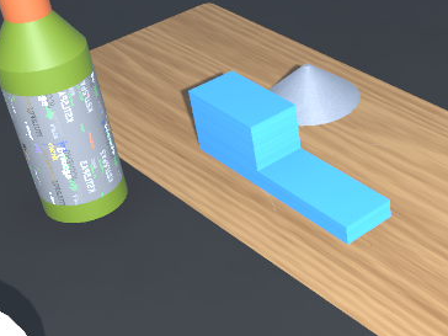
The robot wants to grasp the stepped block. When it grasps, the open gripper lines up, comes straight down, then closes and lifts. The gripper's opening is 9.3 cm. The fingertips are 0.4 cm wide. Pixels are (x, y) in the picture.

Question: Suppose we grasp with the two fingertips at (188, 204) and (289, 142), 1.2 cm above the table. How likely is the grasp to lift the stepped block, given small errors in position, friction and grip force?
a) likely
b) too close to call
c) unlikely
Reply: b
